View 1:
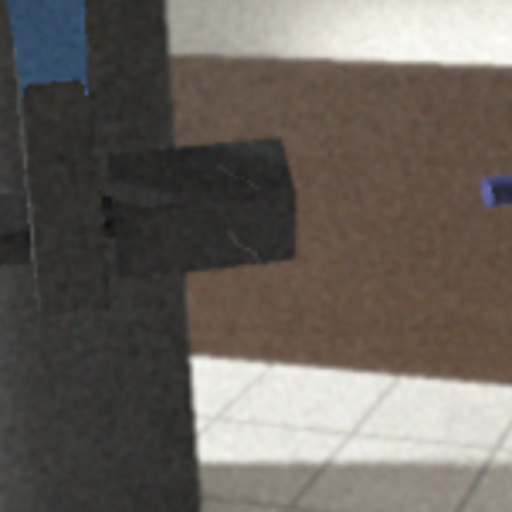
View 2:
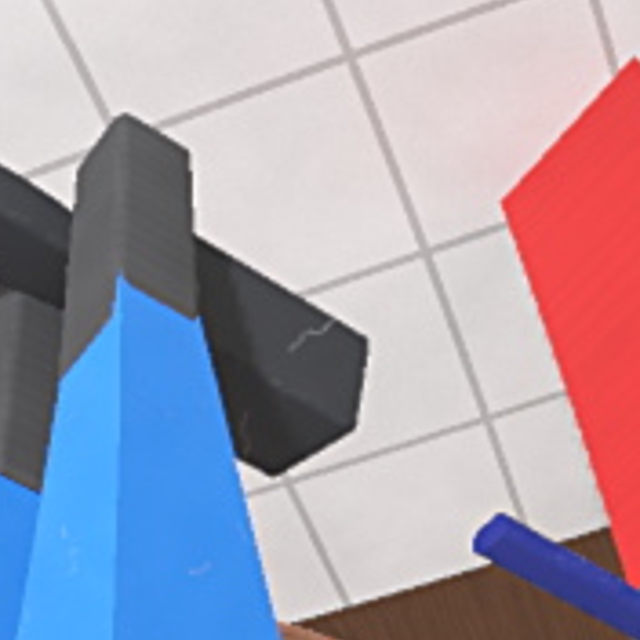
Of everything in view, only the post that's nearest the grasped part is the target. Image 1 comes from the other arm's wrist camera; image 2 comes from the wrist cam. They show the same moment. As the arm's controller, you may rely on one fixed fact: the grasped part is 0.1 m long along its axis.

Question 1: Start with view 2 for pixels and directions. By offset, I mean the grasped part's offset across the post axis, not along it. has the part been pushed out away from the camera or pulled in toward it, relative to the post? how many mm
pulled in toward the camera, 2.8 mm

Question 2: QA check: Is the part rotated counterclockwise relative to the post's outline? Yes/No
No

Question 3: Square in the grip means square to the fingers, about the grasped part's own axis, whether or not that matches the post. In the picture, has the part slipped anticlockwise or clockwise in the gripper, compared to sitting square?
clockwise

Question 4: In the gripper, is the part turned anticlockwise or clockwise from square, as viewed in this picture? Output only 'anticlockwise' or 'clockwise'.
clockwise
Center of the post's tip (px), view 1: (487, 192)
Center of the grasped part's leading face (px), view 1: (289, 197)
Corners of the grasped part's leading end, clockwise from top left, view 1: (281, 134), (296, 193), (297, 262), (281, 201)
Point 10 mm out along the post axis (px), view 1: (411, 201)
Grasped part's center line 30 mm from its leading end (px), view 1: (40, 225)
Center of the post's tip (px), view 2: (489, 533)
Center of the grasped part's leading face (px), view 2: (322, 410)
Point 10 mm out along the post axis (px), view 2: (417, 493)
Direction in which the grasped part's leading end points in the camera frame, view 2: [0.83, 0.47, 0.31]
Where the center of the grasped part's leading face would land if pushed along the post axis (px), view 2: (515, 519)
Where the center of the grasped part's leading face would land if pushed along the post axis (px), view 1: (479, 176)
